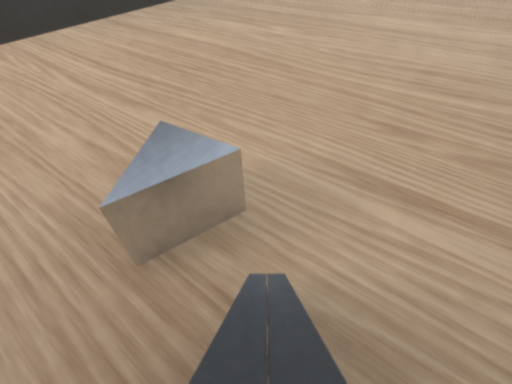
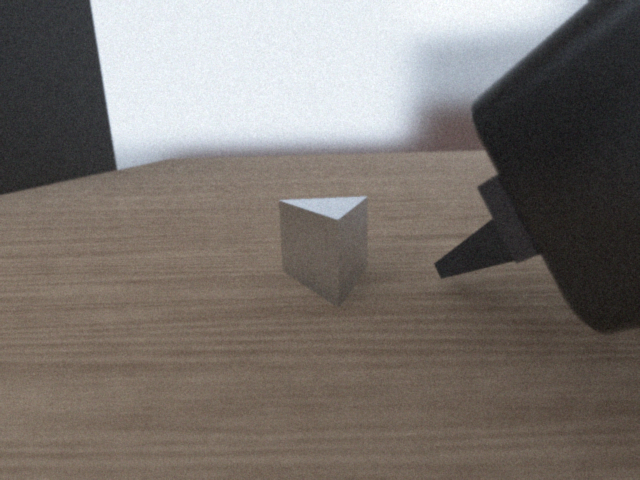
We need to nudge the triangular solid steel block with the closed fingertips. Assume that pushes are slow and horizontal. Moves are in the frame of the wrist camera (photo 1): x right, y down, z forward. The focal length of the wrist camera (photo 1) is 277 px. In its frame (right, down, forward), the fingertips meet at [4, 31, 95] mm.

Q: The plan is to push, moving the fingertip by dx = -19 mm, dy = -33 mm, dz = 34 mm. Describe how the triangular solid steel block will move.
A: It slides, and turns counterclockwise by about 35° (seen from above).

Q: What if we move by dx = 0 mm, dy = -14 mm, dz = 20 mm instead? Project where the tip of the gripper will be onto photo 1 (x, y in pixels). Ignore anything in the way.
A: [265, 233]
